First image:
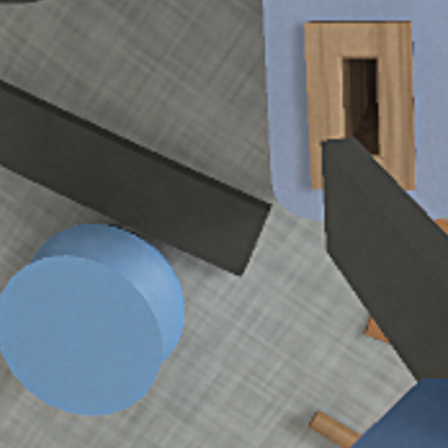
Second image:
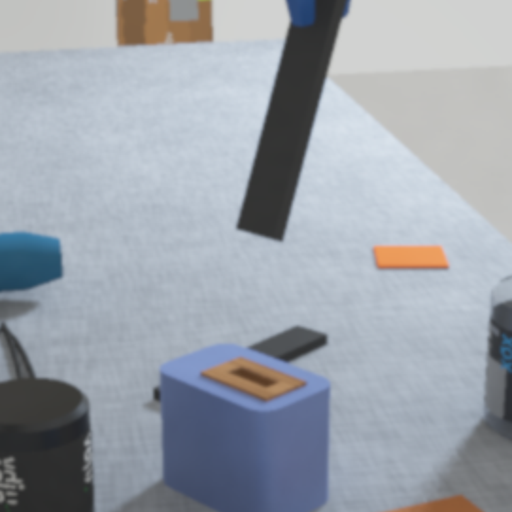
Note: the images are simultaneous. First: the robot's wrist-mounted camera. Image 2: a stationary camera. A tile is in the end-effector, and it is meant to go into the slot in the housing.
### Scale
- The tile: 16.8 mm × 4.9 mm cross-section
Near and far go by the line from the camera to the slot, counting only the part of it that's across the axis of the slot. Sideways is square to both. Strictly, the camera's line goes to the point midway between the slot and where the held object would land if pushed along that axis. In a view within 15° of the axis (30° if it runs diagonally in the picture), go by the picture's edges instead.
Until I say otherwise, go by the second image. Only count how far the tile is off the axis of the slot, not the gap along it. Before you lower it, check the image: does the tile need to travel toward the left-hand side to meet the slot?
Yes
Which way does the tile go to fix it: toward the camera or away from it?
Toward the camera, 2.0 mm.
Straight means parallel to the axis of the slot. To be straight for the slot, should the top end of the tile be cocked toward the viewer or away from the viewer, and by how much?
Toward the viewer, 16°
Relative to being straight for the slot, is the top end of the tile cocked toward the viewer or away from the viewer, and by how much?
Away from the viewer, 16°
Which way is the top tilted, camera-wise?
Away from the camera.
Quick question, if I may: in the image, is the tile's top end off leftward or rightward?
It is off 15° rightward.
